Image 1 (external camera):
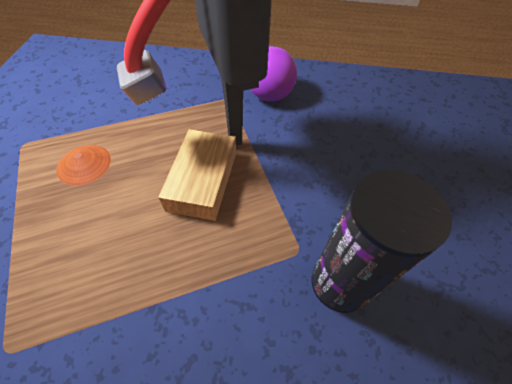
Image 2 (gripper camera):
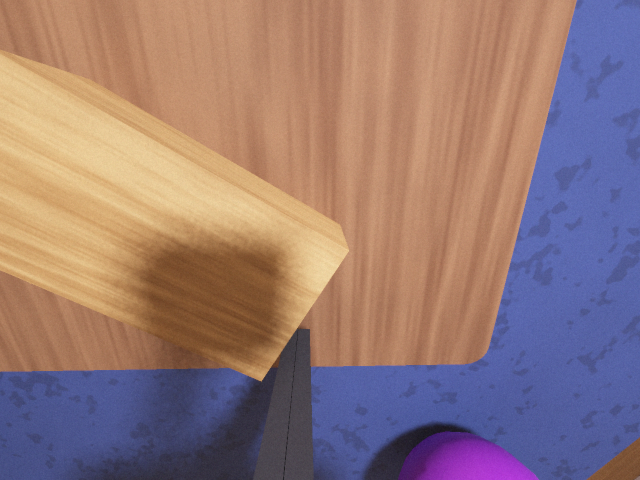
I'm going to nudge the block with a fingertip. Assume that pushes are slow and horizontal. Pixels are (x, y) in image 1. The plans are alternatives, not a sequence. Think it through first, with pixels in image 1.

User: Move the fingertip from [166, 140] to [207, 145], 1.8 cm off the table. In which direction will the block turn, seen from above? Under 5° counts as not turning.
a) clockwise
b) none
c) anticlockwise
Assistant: Center of mass: [201, 172]
Looking along the push, its line passes 3.6 cm left of the center of mass.
Pushing on the left turns it clockwise.
Answer: a

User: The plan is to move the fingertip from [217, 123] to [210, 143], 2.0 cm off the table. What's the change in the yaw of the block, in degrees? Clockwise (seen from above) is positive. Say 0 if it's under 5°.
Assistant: Center of mass: [201, 172]
The line of the push goes through the center of mass.
That leaves almost no lever to turn it.
Answer: 0

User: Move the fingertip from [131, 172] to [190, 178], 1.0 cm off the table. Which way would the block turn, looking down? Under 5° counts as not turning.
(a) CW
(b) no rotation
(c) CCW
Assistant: Center of mass: [201, 172]
Looking along the push, its line passes 0.7 cm right of the center of mass.
Pushing on the right turns it counterclockwise.
Answer: c

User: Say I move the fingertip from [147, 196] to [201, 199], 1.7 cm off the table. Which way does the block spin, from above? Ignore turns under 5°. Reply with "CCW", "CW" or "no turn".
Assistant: Center of mass: [201, 172]
Looking along the push, its line passes 3.6 cm right of the center of mass.
Pushing on the right turns it counterclockwise.
Answer: CCW

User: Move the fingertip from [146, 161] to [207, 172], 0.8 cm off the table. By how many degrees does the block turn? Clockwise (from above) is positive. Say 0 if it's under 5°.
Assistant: Center of mass: [201, 172]
Looking along the push, its line passes 0.7 cm left of the center of mass.
Pushing on the left turns it clockwise.
Answer: 21

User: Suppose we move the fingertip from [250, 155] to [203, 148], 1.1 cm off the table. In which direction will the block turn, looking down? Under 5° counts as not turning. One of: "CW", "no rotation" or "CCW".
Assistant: Center of mass: [201, 172]
Looking along the push, its line passes 3.7 cm right of the center of mass.
Pushing on the right turns it counterclockwise.
Answer: CCW

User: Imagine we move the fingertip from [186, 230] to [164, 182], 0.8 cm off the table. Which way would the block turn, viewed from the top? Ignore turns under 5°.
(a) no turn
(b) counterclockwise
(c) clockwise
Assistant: Center of mass: [201, 172]
Looking along the push, its line passes 3.9 cm left of the center of mass.
Pushing on the left turns it clockwise.
Answer: c

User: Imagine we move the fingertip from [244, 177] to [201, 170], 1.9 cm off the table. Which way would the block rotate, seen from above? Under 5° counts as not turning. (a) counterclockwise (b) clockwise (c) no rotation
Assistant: Center of mass: [201, 172]
The line of the push goes through the center of mass.
That leaves almost no lever to turn it.
Answer: c
